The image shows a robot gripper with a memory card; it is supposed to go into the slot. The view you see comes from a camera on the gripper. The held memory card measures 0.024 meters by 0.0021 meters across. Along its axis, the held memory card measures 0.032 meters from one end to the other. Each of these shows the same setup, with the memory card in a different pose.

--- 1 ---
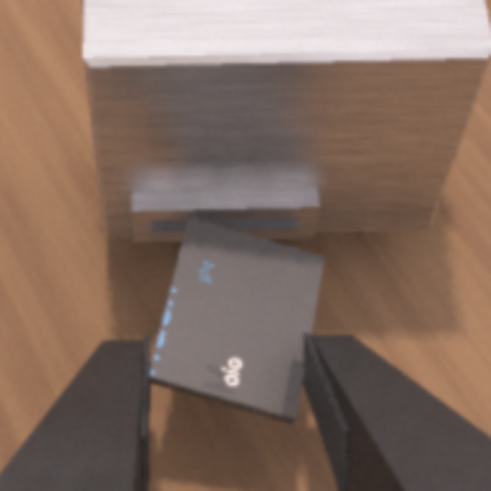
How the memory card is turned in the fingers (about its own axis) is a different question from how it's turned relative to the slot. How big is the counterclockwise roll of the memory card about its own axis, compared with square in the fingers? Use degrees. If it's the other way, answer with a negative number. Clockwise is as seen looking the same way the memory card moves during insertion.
-12.0

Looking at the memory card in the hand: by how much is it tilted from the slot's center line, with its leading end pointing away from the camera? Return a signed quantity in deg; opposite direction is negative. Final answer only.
+5.1

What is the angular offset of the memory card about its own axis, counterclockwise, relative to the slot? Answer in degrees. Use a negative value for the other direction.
-11.5

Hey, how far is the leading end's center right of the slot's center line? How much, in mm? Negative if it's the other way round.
+5.2

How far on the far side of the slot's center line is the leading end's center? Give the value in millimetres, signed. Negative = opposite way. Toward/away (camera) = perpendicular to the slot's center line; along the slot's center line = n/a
+0.7

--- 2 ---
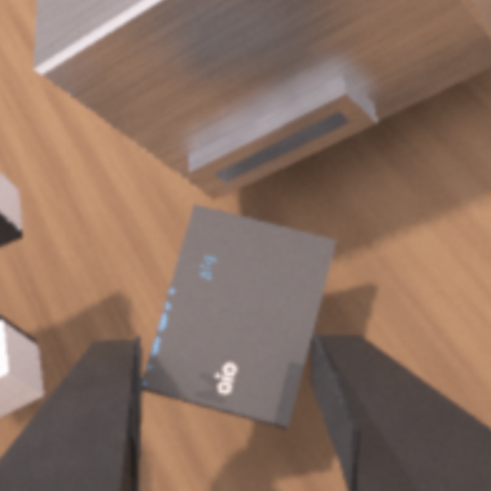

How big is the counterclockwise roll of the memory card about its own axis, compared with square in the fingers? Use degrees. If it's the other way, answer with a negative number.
+2.2

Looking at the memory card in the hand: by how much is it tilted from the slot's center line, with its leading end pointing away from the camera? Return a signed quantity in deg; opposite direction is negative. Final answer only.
-12.5

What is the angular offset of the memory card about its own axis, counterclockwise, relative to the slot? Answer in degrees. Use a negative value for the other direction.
-38.7

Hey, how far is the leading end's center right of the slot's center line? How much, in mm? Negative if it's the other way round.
-3.5

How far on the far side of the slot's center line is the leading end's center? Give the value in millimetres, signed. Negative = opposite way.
+2.3
